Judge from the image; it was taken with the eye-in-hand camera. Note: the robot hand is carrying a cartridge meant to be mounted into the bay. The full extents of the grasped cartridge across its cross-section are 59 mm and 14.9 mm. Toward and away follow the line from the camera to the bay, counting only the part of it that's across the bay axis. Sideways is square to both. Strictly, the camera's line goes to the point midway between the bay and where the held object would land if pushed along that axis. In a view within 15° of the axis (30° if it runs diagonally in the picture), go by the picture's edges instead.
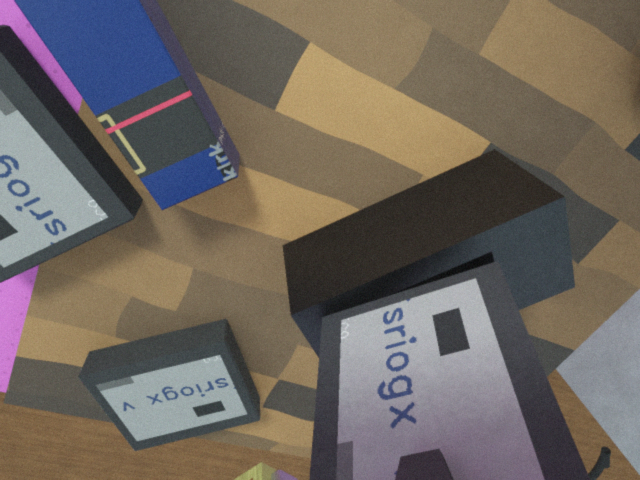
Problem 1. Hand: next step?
Tilt the cartridge's tail end 13° right, pivoting on its leading end. Turn it 5° clockwise, as seen from its tail end. Move the cartridge 8 mm farther from the camera. Then slide it straight in.
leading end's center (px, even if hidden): (411, 304)
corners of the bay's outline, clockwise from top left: (322, 323), (491, 251), (501, 289), (341, 355)
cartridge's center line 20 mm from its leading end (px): (419, 353)
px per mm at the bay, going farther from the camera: 2.1
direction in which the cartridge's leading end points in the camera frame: [0.06, -0.61, 0.79]
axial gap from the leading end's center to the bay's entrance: 7 mm
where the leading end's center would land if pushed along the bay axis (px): (405, 291)
